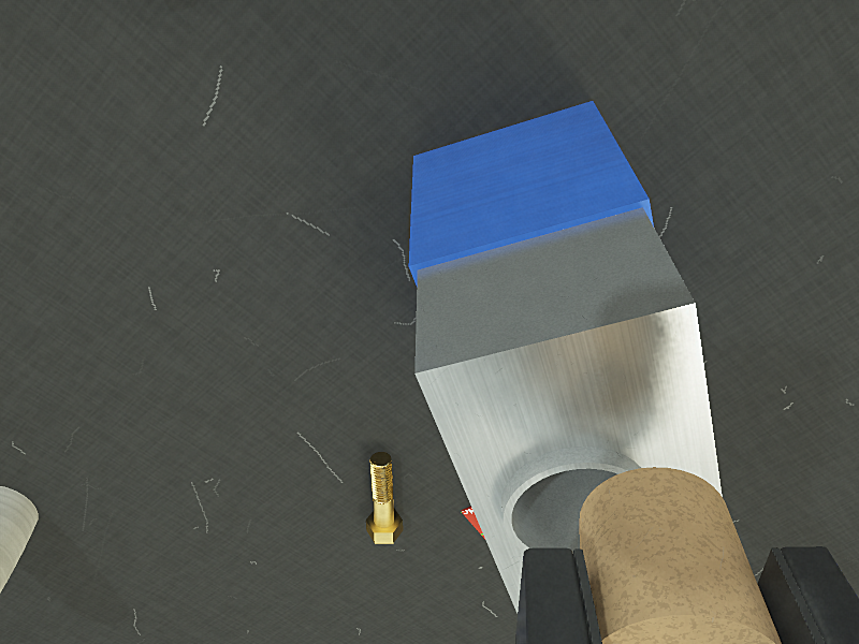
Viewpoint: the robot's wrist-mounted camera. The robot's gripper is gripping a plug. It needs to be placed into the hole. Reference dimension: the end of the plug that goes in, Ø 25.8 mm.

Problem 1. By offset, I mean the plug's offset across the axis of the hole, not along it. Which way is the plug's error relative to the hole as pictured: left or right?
Right
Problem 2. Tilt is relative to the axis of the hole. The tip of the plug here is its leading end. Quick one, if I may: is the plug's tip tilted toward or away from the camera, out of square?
Away
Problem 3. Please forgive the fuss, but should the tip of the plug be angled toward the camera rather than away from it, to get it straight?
Yes
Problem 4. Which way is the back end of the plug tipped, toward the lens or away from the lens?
Toward the lens
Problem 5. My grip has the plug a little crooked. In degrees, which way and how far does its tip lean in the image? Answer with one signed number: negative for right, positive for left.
-5°
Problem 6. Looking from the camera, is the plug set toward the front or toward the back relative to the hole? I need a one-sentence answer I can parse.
It is set toward the front.
